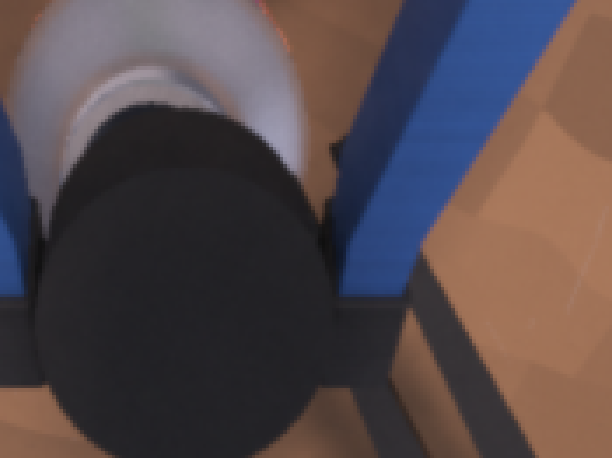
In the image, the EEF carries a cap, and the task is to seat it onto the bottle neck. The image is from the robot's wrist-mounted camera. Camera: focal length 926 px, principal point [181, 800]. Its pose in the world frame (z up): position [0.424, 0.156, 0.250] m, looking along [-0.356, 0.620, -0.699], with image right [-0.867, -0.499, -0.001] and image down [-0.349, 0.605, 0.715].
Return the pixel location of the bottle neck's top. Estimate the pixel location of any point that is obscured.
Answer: [153, 197]
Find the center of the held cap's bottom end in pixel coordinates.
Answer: [179, 267]
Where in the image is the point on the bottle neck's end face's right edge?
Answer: [243, 197]
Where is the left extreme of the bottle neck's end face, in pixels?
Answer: [63, 197]
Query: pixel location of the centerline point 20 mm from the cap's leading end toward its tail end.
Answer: [184, 335]
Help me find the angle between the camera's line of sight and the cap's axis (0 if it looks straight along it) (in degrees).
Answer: 21°
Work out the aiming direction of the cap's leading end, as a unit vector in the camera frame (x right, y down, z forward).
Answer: [-0.03, -0.77, 0.63]
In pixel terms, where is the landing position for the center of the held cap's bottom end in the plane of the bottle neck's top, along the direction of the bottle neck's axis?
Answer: [180, 197]
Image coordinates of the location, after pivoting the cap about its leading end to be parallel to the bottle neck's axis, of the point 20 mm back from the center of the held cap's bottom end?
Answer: [179, 319]
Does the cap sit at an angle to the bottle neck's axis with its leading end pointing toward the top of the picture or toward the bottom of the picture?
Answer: Up
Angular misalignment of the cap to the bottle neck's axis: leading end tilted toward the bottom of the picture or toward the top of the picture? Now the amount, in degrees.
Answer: Up, 5°
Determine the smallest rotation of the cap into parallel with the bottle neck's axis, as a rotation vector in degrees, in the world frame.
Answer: [3, 4, 0]
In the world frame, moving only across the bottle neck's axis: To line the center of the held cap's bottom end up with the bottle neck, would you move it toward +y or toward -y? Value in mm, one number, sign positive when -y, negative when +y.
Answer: -2
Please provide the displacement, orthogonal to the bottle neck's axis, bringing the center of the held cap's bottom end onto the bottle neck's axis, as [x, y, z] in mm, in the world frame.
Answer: [3.8, 2.2, 0.0]
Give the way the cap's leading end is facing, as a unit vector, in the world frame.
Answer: [0.07, -0.06, -1.00]
